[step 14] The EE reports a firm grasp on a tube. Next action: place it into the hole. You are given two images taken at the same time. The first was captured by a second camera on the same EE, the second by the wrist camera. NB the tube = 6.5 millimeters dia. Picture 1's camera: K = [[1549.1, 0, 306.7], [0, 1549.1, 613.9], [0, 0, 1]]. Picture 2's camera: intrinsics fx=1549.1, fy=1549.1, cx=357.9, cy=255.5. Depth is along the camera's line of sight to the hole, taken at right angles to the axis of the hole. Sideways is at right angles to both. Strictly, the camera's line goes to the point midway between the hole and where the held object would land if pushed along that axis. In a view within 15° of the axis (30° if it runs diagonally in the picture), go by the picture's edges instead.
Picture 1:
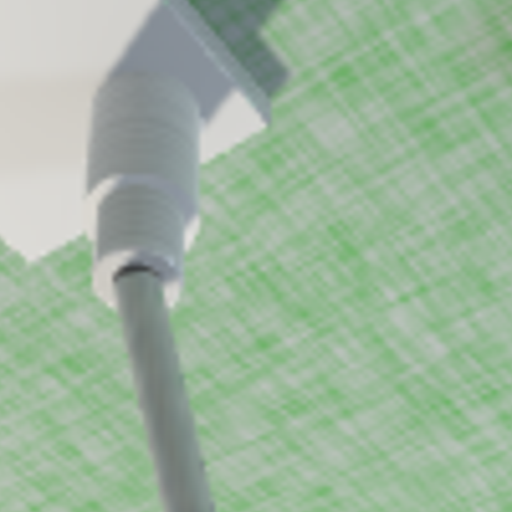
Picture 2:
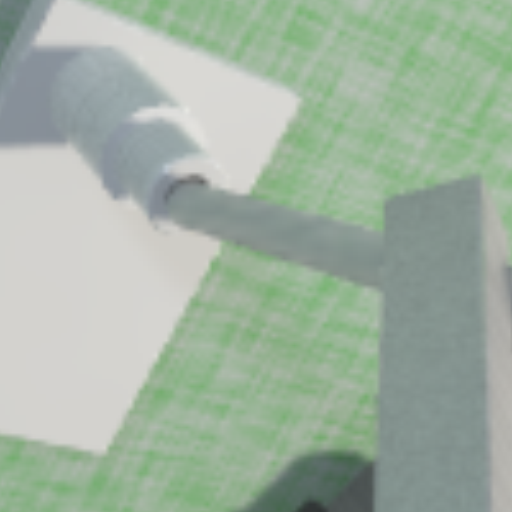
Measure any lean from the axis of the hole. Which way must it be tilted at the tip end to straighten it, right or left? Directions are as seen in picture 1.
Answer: right

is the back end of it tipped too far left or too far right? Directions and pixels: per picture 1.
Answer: right

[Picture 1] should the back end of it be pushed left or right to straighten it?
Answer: left

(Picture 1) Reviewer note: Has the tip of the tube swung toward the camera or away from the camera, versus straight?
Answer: The tip has swung 12.9° toward the camera.

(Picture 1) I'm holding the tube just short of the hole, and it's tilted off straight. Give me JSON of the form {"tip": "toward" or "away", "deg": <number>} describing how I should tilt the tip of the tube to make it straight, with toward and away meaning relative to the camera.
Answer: {"tip": "away", "deg": 12.9}
